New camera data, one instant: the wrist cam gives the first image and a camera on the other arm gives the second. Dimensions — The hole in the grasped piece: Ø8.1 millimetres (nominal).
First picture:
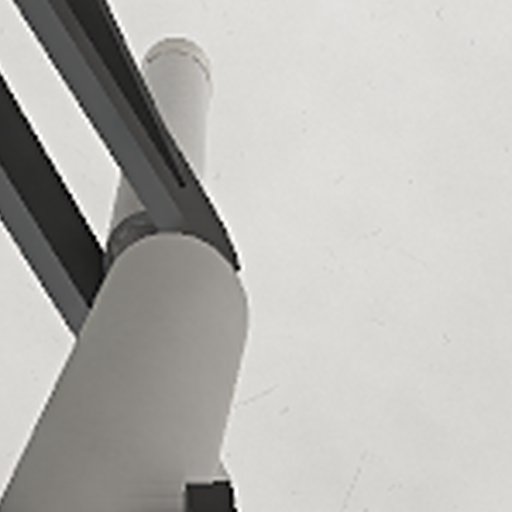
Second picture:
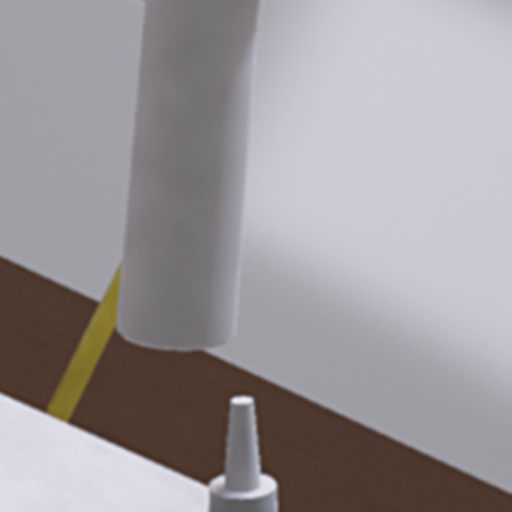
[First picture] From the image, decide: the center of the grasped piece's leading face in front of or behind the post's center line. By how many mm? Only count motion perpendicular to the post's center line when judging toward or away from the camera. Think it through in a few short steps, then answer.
The first picture: leading end at [175, 309], post at [140, 355]
The second picture: leading end at [176, 332], post at [242, 400]
Let g be the gap along the axis, d the offset away from the first picture's camera, and s the offset to the right in the first picture
s ≈ 2.2 mm
In the first picture it looks -3.2 mm out along the axis: 0.39 g + 0.92 d - 0.02 s = -3.2
In the second picture it looks 5.7 mm out along the axis: 0.96 g + 0.19 d + 0.19 s = 5.7
Solving: g = 6.7 mm, d = -6.3 mm
So: in front, 6.3 mm
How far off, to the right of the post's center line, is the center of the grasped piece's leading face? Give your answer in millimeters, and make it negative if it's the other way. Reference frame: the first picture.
2.2
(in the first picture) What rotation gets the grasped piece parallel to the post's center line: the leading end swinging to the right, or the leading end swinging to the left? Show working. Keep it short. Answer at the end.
Leading end at [175, 309]
20 mm back along its center line: [128, 444]
If it were straight, that would be at [163, 447]
The difference has a component of 35.4 px to the left
At about 16.76 px/mm, that's 35.4 / 16.76 = 2.1 mm
Its back end leans asin(2.1 / 20) = 6° that way, so its leading end points to the right
So: left
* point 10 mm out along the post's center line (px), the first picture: [132, 417]
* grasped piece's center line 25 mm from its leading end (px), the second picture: [198, 55]
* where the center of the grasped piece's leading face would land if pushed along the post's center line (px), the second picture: [175, 411]
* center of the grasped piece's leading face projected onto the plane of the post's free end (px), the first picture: [178, 273]
